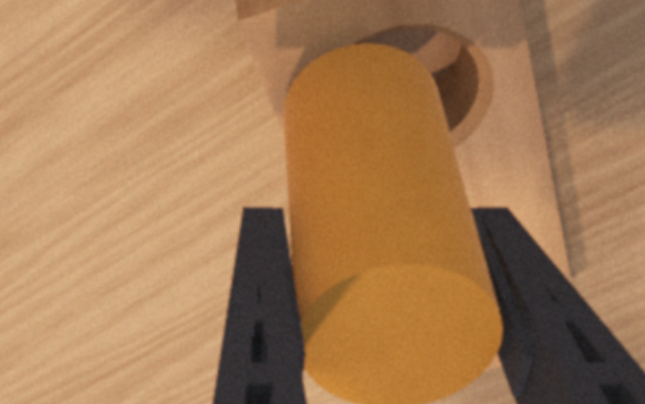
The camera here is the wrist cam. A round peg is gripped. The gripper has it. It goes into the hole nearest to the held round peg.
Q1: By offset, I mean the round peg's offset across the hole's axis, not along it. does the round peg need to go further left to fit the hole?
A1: no
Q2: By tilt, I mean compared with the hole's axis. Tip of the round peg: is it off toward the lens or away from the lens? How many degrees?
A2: Away from the lens, 5.4°
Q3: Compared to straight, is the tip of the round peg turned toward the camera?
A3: No
